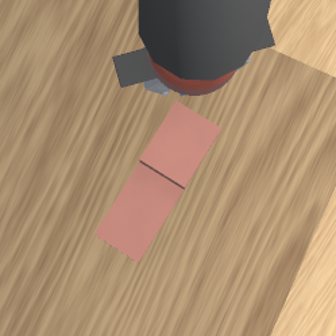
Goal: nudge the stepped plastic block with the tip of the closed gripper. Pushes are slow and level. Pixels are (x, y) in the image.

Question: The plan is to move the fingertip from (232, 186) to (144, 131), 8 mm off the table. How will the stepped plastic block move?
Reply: It slides, and turns counterclockwise by about 50° (seen from above).
